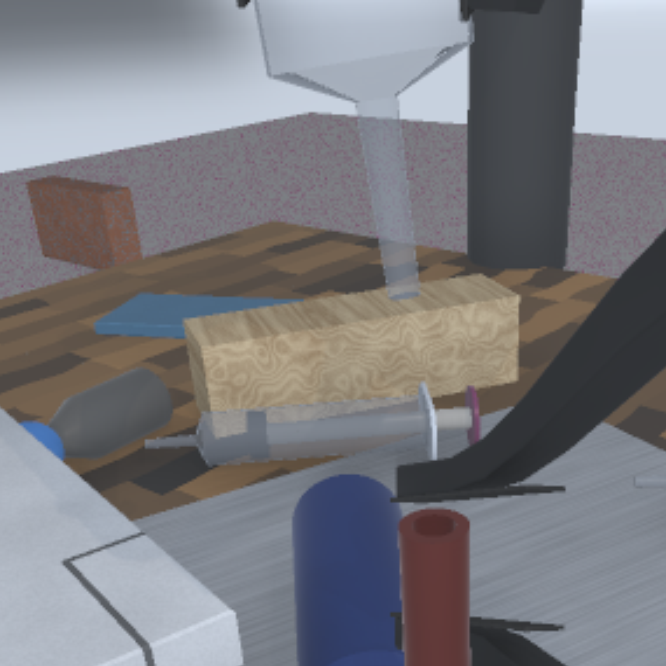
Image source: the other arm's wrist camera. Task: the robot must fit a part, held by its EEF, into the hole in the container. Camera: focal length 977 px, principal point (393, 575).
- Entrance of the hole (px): (434, 525)
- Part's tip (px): (404, 295)
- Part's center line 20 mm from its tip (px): (369, 52)
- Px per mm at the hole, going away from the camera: 4.3
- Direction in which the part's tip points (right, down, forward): [0.15, 0.88, 0.45]
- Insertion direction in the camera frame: [0.04, 0.84, 0.54]
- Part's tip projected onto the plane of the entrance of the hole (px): (414, 569)

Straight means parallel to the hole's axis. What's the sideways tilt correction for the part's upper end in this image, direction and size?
Right, 6°

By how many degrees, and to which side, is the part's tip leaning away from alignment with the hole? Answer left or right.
6 degrees, right

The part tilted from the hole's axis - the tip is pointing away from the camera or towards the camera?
Towards

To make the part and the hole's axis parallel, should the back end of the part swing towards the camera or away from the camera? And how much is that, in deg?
Towards, 5°

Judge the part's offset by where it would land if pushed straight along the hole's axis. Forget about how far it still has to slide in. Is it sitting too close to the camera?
Yes
